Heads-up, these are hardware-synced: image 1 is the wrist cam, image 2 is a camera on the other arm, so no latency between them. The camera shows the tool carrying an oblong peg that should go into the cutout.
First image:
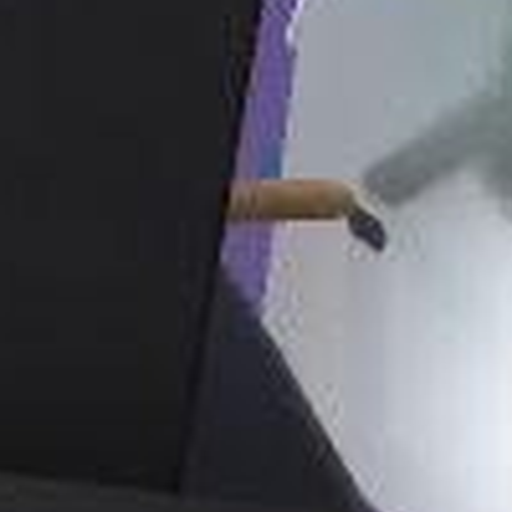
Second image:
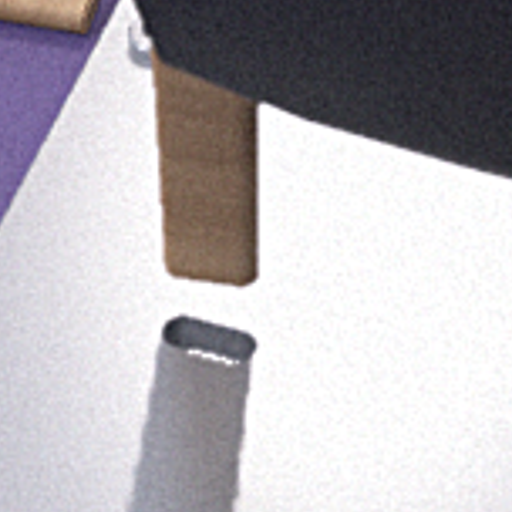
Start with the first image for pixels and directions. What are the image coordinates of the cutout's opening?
(366, 228)
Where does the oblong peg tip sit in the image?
(339, 197)
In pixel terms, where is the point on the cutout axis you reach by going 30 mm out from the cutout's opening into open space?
(144, 243)
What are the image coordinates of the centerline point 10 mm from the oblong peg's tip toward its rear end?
(267, 200)
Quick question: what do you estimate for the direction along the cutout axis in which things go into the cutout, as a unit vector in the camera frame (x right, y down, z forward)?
[0.91, 0.03, 0.40]
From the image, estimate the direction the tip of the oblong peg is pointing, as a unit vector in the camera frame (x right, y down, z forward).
[0.92, 0.03, 0.39]
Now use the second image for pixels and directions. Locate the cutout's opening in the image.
(210, 338)
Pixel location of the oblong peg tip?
(212, 273)
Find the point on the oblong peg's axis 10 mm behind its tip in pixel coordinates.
(209, 188)
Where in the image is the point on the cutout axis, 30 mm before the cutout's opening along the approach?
(205, 71)
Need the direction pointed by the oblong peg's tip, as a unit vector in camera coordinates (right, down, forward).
[0.01, 0.51, 0.86]
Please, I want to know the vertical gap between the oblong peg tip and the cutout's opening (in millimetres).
3.8
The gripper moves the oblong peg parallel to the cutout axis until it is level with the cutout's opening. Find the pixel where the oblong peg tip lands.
(212, 303)
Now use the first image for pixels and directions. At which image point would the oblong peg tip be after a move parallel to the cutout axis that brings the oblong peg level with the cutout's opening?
(366, 196)
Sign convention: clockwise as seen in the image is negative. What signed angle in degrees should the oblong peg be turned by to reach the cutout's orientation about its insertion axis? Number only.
-7.5
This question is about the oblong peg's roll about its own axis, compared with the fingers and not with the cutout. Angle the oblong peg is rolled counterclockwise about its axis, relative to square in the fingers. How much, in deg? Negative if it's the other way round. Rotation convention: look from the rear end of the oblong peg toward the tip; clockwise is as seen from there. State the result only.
+12.1
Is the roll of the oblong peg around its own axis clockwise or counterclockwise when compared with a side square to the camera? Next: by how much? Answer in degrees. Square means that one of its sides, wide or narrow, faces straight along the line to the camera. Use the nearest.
Unclear from this view: probably between 21.0 deg clockwise and 11.0 deg counterclockwise. I'd look again from closer, or from another side.
